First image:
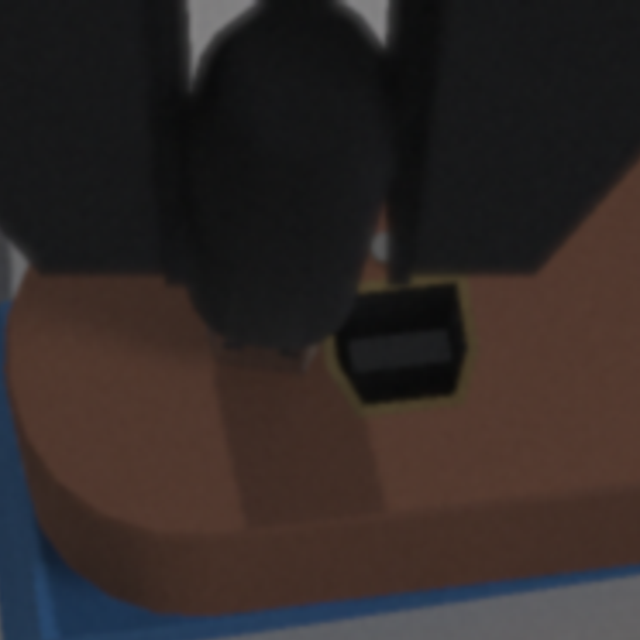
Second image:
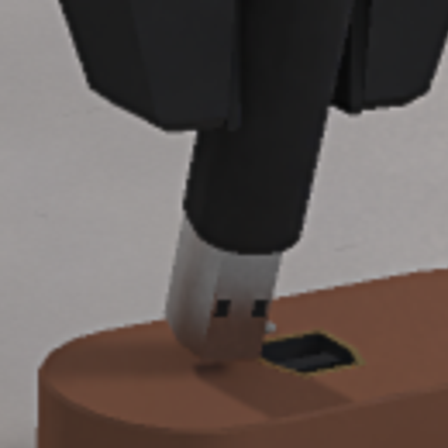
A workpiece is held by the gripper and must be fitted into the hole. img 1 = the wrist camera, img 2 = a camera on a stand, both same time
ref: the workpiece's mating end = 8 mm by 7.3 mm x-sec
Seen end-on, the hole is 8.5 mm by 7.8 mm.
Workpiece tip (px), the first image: (265, 313)
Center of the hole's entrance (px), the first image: (400, 345)
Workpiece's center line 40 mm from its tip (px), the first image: (299, 94)
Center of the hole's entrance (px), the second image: (306, 354)
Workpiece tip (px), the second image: (217, 338)
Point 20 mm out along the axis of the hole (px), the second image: (321, 142)
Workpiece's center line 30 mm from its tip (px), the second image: (278, 42)
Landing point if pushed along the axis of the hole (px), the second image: (215, 361)
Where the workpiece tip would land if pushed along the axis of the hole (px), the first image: (265, 329)

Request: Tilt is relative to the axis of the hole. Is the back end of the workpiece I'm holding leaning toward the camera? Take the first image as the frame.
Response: Yes.

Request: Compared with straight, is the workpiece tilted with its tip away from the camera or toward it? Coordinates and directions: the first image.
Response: It's tilted with its tip away from the camera.

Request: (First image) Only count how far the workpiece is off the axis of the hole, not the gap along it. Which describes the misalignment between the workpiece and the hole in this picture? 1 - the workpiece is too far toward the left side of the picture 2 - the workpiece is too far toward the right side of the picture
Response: 1

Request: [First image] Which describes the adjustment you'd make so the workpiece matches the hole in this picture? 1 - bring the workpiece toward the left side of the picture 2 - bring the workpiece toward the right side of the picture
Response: 2

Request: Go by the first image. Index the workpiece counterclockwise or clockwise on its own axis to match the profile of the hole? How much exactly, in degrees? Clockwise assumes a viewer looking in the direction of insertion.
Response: Counterclockwise, 15°

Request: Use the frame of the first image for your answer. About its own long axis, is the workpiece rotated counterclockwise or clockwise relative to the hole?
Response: Clockwise

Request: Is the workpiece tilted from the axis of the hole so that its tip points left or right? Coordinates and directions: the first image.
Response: Left
